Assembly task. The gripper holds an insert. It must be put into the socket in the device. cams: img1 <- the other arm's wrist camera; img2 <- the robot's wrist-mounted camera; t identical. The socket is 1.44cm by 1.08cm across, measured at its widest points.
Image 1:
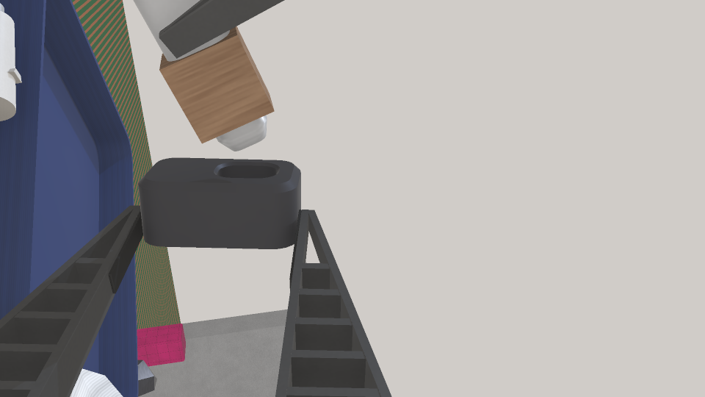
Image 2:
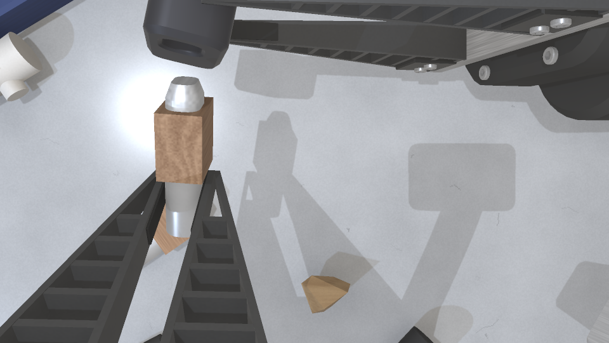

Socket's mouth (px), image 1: [247, 169]
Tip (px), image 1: [249, 140]
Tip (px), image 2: [185, 80]
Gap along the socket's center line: 8.2 mm
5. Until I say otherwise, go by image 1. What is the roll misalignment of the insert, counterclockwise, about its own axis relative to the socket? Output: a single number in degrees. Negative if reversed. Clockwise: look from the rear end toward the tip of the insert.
10.9
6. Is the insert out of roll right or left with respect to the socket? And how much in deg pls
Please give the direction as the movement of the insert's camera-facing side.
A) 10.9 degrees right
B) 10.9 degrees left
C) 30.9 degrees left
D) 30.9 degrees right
A
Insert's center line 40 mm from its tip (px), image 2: [186, 216]
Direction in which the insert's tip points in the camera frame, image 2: [0.08, -0.91, -0.40]
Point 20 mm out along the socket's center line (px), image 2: [166, 123]
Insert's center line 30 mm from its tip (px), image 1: [187, 24]
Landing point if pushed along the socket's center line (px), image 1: [250, 173]
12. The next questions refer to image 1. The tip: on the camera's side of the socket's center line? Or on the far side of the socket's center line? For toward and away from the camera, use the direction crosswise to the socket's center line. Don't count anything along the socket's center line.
Camera's side
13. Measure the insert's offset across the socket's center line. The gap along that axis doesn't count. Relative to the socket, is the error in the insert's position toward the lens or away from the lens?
Toward the lens
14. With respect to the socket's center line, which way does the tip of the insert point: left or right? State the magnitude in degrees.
Right, 23.7 degrees
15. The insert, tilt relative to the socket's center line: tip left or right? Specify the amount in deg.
Right, 23.7 degrees
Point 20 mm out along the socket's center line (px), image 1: [244, 89]
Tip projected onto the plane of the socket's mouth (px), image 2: [191, 49]
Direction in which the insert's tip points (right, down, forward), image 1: [0.35, 0.78, 0.52]
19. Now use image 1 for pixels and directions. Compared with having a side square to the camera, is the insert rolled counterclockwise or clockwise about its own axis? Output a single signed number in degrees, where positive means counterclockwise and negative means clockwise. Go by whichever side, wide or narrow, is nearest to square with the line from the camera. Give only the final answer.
-7.2
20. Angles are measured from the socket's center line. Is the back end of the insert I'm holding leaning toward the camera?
Yes.
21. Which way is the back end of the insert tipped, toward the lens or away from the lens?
Toward the lens
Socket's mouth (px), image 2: [181, 48]
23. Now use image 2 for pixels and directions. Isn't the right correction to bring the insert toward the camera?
No
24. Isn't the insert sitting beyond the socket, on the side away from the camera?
No
